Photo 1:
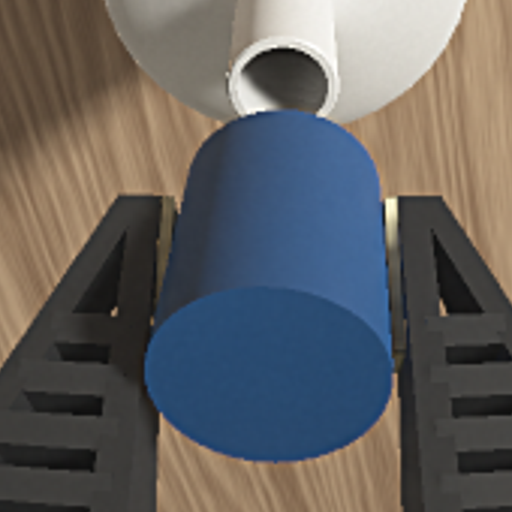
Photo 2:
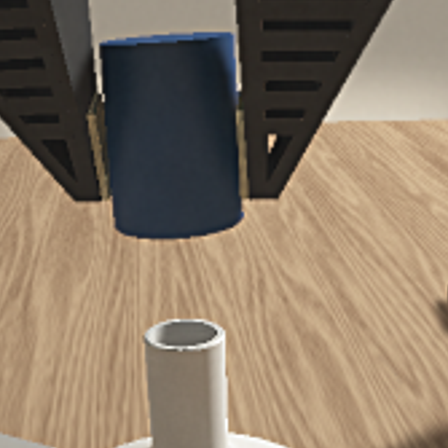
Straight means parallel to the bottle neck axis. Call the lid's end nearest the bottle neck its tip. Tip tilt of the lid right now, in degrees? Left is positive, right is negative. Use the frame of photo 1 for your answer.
-2°
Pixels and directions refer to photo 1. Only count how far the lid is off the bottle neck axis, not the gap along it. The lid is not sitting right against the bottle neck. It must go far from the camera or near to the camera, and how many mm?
Near to the camera, by 1.6 mm.
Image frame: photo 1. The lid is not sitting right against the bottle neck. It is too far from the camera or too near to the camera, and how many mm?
Too far from the camera, by 1.6 mm.
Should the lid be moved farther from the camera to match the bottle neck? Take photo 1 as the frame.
No
